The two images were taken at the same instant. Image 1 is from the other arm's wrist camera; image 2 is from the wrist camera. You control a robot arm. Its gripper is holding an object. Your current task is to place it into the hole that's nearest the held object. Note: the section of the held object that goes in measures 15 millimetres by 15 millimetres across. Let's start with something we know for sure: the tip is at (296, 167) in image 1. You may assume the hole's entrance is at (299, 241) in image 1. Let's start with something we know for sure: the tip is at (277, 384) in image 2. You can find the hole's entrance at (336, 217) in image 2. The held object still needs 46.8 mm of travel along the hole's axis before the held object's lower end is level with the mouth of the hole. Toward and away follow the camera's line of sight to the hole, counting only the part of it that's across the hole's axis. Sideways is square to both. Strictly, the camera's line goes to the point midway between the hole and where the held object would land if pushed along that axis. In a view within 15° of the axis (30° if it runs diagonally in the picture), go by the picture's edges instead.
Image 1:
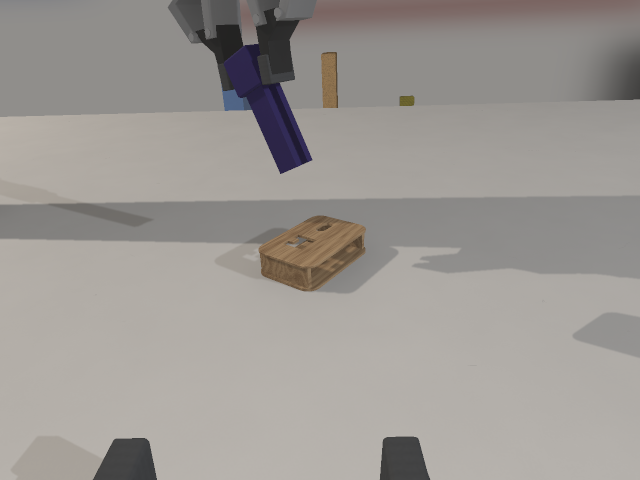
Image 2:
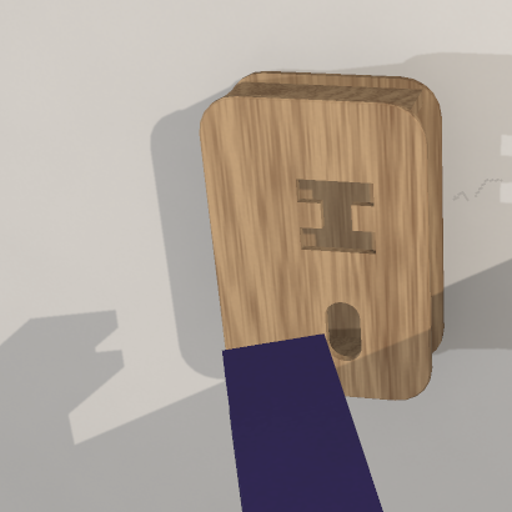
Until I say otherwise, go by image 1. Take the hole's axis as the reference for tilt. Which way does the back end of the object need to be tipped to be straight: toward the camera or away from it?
The back end needs to be tipped toward the camera.
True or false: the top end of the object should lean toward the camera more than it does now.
True
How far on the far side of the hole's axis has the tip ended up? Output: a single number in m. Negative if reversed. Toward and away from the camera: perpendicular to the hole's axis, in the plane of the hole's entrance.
0.006
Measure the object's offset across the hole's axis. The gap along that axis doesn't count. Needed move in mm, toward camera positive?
6 mm
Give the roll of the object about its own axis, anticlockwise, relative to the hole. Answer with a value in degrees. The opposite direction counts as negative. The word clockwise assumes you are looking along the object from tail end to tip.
0.0
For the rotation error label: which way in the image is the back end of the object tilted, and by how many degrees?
Left, 20.0°
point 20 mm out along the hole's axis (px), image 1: (297, 212)
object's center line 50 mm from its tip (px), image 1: (261, 87)
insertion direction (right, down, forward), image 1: [0.04, 0.90, 0.44]
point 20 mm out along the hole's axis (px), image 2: (306, 265)
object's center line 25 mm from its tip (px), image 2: (302, 492)
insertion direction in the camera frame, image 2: [0.13, -0.39, 0.91]
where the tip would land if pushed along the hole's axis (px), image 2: (354, 243)
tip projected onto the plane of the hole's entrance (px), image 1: (301, 237)
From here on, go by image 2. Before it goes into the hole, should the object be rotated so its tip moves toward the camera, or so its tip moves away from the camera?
It should be rotated so its tip moves toward the camera.
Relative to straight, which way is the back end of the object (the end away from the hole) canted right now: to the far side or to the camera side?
Camera side
